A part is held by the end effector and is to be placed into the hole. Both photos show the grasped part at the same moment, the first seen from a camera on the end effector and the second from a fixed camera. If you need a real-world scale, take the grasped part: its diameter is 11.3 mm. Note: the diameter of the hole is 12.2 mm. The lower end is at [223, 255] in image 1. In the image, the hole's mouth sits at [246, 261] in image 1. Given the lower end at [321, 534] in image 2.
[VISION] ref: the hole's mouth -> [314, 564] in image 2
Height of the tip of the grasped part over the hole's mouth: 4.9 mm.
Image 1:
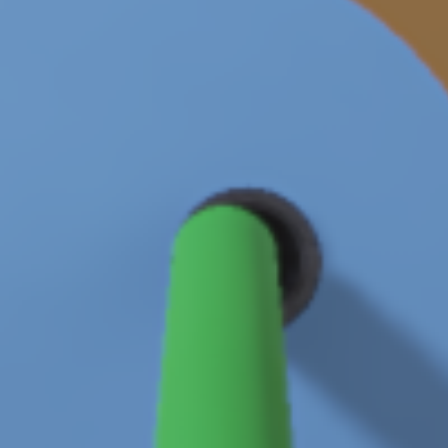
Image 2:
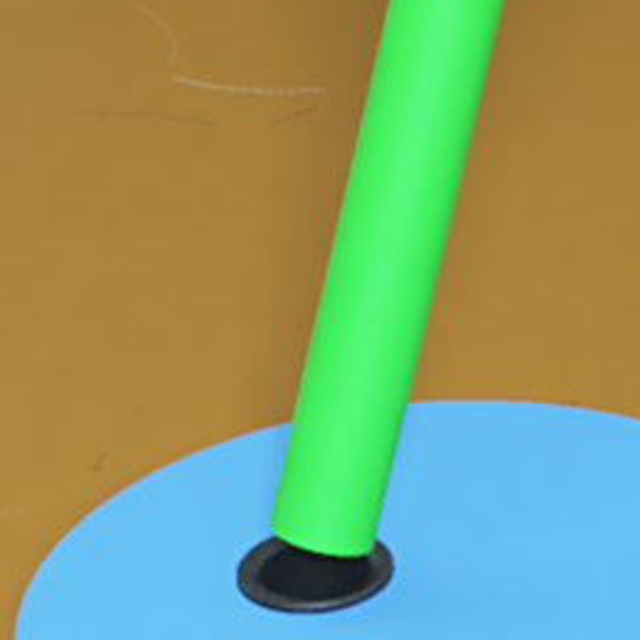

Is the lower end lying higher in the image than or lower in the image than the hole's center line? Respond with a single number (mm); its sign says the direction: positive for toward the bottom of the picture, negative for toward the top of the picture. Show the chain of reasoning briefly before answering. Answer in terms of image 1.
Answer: Lower end at [223, 255], hole at [246, 261]
Gap along the axis ≈ 4.9 mm
Pushed straight in, it lands at [223, 257]
Its miss has a component of 4.6 px toward the top of the picture
Scale that way ≈ 8.93 px/mm
Offset = 4.6 / 8.93 = 0.5 mm
=> -0.5
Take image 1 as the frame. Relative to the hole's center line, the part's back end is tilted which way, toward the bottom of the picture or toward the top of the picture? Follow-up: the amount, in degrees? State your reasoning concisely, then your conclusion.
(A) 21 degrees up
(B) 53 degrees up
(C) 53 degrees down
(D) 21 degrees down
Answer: Lower end at [223, 255]
30 mm back along its center line: [223, 362]
If it were straight, that would be at [227, 244]
The difference has a component of 118.4 px toward the bottom of the picture
At about 11.05 px/mm, that's 118.4 / 11.05 = 10.7 mm
Its back end leans asin(10.7 / 30) = 21° that way, so its lower end points toward the top of the picture
=> D
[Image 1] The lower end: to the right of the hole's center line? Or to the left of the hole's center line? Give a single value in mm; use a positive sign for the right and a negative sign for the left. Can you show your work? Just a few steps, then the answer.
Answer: Lower end at [223, 255], hole at [246, 261]
Gap along the axis ≈ 4.9 mm
Pushed straight in, it lands at [223, 257]
Its miss has a component of 23.5 px to the left
Scale that way ≈ 8.94 px/mm
Offset = 23.5 / 8.94 = 2.6 mm
=> -2.6
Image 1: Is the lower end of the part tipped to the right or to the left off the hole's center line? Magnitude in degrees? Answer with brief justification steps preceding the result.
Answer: Lower end at [223, 255]
30 mm back along its center line: [223, 362]
If it were straight, that would be at [227, 244]
The difference has a component of 3.6 px to the left
At about 11.07 px/mm, that's 3.6 / 11.07 = 0.3 mm
Its back end leans asin(0.3 / 30) = 1° that way, so its lower end points to the right
=> 1 degree right
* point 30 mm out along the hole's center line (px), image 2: [290, 314]
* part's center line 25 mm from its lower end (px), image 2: [373, 311]
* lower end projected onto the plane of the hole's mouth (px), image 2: [325, 574]
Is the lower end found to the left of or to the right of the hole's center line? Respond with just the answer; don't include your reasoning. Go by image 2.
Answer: right
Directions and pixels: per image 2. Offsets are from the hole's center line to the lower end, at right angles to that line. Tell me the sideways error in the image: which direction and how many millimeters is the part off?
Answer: Right, 1.0 mm
